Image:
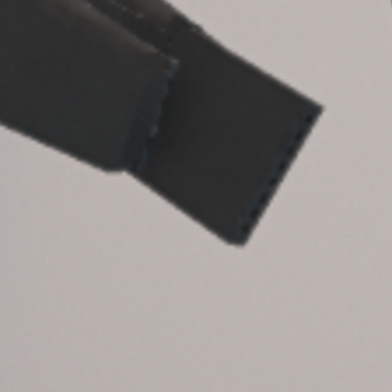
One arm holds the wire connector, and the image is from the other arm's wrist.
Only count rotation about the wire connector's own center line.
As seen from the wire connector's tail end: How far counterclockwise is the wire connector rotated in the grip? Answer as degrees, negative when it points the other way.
15

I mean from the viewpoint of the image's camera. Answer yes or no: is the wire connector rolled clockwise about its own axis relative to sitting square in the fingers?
Yes

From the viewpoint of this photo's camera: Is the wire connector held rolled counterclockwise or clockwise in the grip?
Clockwise

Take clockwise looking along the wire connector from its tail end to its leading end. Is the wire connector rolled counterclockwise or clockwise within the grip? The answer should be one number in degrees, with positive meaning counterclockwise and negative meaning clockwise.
15
